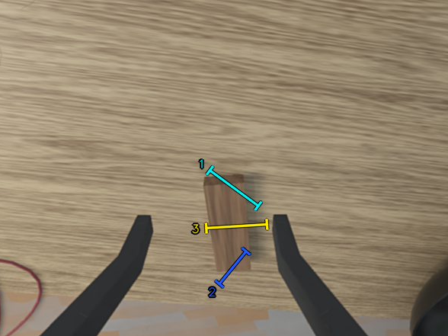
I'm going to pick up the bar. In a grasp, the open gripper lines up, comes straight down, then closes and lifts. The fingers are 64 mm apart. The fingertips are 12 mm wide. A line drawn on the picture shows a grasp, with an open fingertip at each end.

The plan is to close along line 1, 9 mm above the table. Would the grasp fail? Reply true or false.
true
